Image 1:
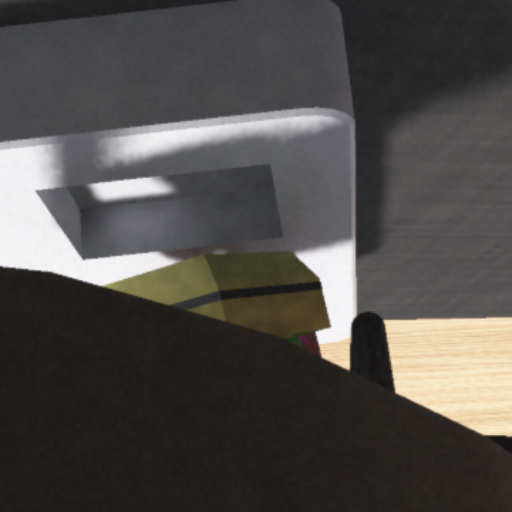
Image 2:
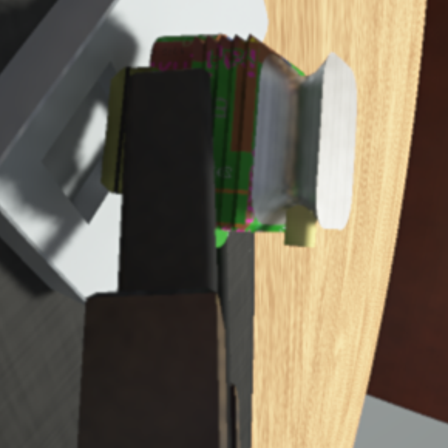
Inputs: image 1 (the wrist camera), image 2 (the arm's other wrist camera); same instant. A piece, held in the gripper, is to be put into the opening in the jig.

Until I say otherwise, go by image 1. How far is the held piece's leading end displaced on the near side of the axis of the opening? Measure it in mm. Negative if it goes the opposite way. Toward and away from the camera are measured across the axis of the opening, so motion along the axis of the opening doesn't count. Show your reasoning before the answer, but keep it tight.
Image 1: leading end at (179, 273), opening at (168, 215)
Image 2: leading end at (131, 137), opening at (98, 146)
Let g be the gap along the axis, d the offset away from image 1's camera, and s the offset to the right in image 1
s ≈ 0.6 mm
In image 1 it looks 6.1 mm out along the axis: 0.94 g + 0.34 d = 6.1
In image 2 it looks -3.4 mm across the axis (down is positive): -0.86 d - 0.51 s = -3.4
Solving: g = 5.2 mm, d = 3.6 mm
Answer: -3.6
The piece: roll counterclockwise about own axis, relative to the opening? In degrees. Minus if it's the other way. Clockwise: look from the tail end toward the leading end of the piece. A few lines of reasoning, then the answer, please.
Across its leading end, its midline runs from (112, 293) to (249, 252)
Matched to the opening, that would run from (97, 293) to (261, 254)
So it's rolled about 28° counterclockwise
Answer: +28
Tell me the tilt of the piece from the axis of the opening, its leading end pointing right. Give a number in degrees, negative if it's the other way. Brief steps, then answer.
Leading end at (179, 273)
10 mm back along its center line: (200, 367)
If it were straight, that would be at (186, 367)
The difference has a component of 14.4 px right
At about 9.77 px/mm, that's 14.4 / 9.77 = 1.5 mm
Its tail end leans asin(1.5 / 10) = 9° that way, so its leading end points left
Answer: -9
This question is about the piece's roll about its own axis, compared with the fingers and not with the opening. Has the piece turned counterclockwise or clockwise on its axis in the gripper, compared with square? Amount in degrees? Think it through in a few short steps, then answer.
Across its leading end, its midline runs from (112, 293) to (249, 252)
Square in the fingers, that would run from (97, 293) to (261, 254)
So it's rolled about 27° counterclockwise
Answer: Counterclockwise, 27 deg
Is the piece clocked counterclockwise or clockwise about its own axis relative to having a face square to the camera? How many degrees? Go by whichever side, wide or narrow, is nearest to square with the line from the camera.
Counterclockwise, 33 deg
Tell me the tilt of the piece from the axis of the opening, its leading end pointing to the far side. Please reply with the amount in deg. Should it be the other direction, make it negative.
-11
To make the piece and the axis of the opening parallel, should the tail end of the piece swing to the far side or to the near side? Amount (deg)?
Near side, 11 deg
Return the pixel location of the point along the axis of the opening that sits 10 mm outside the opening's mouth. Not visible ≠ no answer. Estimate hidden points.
(176, 309)
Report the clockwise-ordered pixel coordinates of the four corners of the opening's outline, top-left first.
(34, 190), (270, 163), (283, 237), (82, 260)
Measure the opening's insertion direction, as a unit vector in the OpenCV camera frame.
[-0.11, -0.95, 0.30]
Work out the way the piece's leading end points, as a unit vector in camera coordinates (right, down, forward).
[-0.24, -0.97, 0.09]
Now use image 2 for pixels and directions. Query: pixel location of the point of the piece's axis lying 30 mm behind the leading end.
(291, 142)
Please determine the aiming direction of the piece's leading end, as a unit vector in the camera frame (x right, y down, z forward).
[-0.88, 0.00, 0.48]
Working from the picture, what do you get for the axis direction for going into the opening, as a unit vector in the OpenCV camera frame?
[-0.83, -0.24, 0.50]
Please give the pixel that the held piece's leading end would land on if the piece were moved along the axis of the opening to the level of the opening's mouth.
(108, 129)
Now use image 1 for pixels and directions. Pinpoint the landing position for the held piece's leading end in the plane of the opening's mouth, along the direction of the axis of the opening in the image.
(175, 227)
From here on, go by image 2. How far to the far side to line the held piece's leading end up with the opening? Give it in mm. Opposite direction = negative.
-1.4
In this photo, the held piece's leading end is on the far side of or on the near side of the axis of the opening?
Far side
